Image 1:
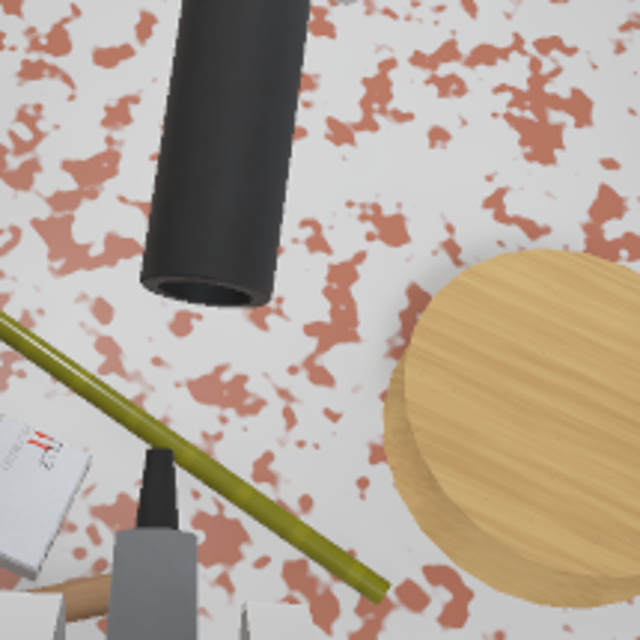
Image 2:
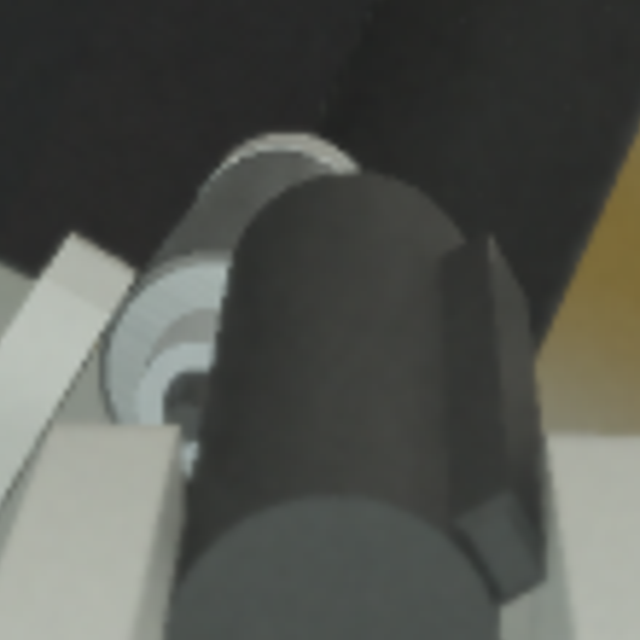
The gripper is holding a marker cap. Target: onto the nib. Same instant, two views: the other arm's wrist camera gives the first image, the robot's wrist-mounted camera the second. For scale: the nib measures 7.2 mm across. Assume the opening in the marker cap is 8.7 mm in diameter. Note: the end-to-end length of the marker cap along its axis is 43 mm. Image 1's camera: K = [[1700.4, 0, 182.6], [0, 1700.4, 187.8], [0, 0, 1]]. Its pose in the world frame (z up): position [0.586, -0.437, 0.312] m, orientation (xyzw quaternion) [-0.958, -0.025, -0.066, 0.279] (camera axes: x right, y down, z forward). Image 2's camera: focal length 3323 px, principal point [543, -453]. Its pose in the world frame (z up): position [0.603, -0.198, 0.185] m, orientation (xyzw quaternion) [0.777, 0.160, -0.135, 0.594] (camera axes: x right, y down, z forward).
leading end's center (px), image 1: [205, 293]
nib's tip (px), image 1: [160, 450]
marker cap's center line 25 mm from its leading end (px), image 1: [242, 34]
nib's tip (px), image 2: [184, 424]
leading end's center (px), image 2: [351, 292]
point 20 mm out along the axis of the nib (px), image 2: [143, 504]
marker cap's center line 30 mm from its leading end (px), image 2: [339, 522]
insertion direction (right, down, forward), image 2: [-0.01, 0.07, 1.00]
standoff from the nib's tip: 17.5 mm
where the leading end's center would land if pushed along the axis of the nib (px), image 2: [365, 243]
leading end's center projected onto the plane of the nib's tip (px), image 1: [198, 486]

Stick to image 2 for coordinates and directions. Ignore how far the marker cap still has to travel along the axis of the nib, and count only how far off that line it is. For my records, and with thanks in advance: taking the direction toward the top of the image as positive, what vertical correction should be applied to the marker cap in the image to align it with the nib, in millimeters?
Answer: -9.5 mm

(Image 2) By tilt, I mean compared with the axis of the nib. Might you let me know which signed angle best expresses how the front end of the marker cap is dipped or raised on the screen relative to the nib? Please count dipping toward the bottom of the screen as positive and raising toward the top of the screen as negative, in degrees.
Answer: -8.7°

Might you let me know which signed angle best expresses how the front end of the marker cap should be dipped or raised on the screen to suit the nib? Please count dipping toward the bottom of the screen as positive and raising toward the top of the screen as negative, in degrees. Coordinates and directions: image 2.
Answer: +8.7°

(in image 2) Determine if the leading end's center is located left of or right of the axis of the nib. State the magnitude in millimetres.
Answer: right, 9.6 mm

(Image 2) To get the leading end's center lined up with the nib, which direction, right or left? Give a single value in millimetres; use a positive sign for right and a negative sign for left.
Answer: -9.6

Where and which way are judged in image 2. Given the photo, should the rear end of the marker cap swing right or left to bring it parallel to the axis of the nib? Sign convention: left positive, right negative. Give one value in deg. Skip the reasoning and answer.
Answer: 1.7

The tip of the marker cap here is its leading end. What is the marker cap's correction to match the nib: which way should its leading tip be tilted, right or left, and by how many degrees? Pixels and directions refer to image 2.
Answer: Right, 1.7 degrees
